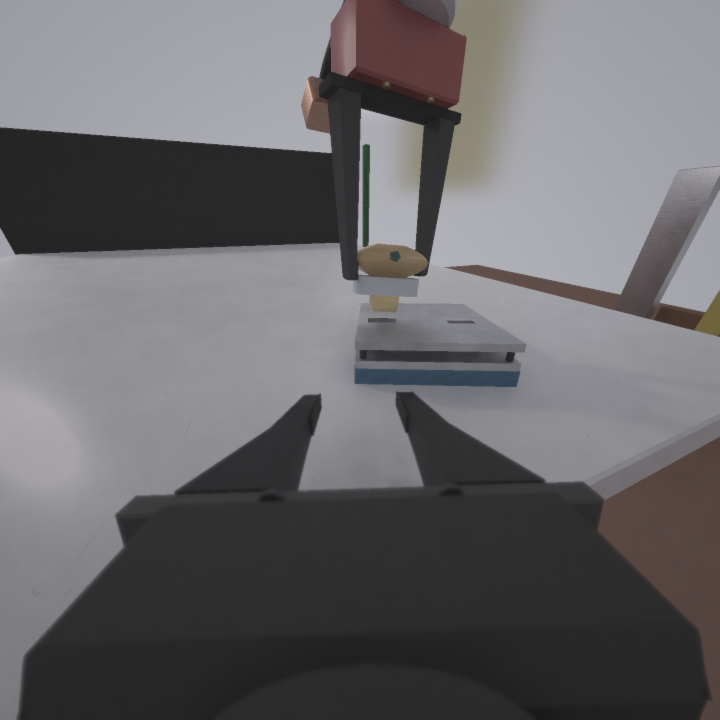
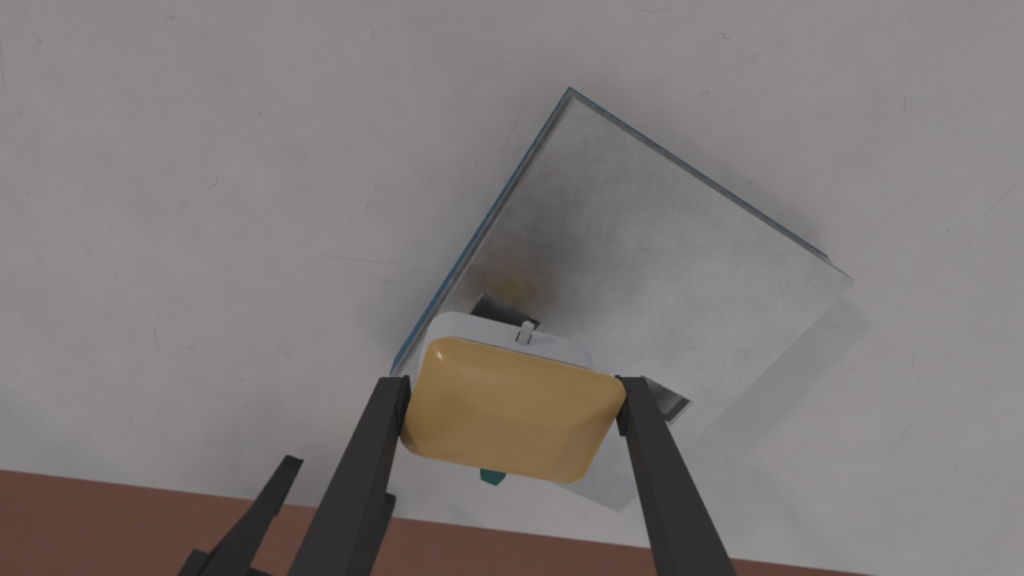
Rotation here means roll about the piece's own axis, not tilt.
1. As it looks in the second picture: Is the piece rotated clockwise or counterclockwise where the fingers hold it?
Clockwise
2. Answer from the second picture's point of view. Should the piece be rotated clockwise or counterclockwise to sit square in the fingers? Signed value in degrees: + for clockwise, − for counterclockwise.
-19
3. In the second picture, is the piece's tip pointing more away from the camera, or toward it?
Away
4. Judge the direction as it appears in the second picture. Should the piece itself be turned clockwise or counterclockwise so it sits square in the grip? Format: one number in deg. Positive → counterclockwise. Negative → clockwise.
+19
